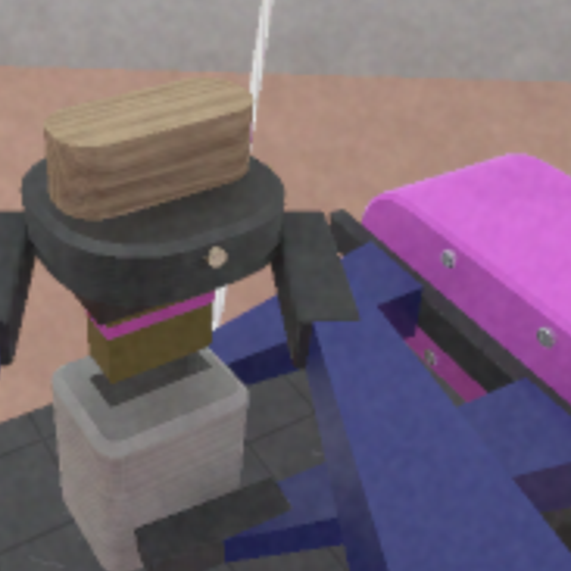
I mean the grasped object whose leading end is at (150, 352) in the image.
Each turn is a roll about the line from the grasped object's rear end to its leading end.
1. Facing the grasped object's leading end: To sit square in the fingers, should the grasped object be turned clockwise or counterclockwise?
Counterclockwise

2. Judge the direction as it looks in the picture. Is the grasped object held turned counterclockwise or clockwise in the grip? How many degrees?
Counterclockwise, 30°
